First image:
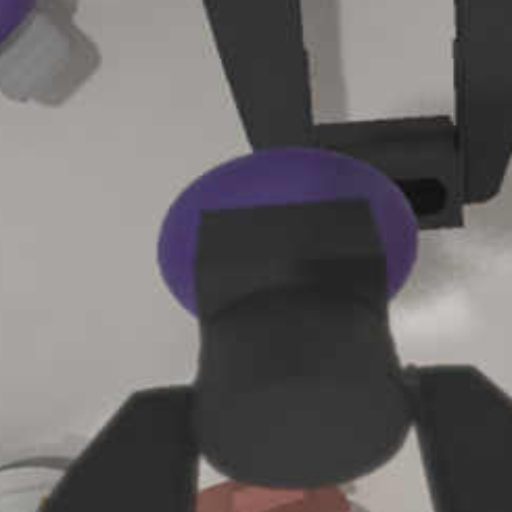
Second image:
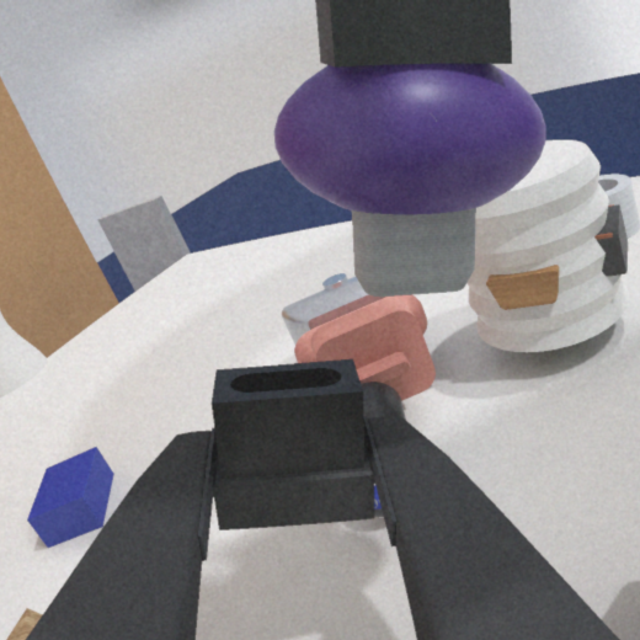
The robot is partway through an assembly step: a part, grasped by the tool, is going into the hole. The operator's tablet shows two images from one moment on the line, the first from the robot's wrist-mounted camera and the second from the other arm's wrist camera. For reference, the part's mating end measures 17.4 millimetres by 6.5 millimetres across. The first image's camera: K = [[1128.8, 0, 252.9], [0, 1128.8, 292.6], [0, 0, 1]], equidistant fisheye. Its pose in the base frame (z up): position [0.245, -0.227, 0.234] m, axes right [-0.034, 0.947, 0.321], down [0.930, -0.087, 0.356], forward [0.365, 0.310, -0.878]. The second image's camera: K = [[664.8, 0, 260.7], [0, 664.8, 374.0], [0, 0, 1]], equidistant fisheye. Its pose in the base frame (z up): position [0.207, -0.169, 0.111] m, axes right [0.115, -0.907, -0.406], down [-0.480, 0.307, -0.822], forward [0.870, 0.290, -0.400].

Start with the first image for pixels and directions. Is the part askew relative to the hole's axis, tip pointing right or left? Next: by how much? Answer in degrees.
1° left
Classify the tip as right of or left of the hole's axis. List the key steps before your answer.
Tip at [284, 200], hole at [396, 199]
Gap along the axis ≈ 16.5 mm
Pushed straight in, it lands at [281, 167]
Its miss has a component of 105.9 px left
Scale that way ≈ 5.79 px/mm
Offset = 105.9 / 5.79 = 18.3 mm
Final answer: Left
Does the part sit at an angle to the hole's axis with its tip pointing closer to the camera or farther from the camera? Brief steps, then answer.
Tip at [284, 200]
50 mm back along its center line: [294, 323]
If it were straight, that would be at [293, 346]
The difference has a component of 22.1 px closer to the camera
At about 7.66 px/mm, that's 22.1 / 7.66 = 2.9 mm
Its back end leans asin(2.9 / 50) = 3° that way, so its tip points farther from the camera
Final answer: Farther
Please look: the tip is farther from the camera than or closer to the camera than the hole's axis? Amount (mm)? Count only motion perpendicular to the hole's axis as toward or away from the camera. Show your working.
The first image: tip at [284, 200], hole at [396, 199]
The second image: tip at [415, 287], hole at [285, 379]
Let g be the gap along the axis, d the offset away from the first image's camera, and s the offset to the right in the first image
s ≈ -18.3 mm
In the first image it looks -5.5 mm out along the axis: 0.36 g + 0.92 d + 0.12 s = -5.5
In the second image it looks 11.7 mm out along the axis: 0.9 g + 0.43 d - 0.06 s = 11.7
Solving: g = 16.6 mm, d = -10.1 mm
Final answer: 10.1 mm closer
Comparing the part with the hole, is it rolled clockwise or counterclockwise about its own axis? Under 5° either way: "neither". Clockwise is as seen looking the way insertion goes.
neither
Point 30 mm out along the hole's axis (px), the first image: [419, 268]
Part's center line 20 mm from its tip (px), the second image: [413, 148]
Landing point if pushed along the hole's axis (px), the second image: [414, 390]
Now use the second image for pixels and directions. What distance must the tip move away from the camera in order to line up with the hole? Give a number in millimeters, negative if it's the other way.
+5.4
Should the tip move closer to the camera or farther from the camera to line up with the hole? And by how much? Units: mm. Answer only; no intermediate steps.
5.4 mm farther
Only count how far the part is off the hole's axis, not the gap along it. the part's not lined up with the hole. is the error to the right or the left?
to the right
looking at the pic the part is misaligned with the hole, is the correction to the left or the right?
to the left
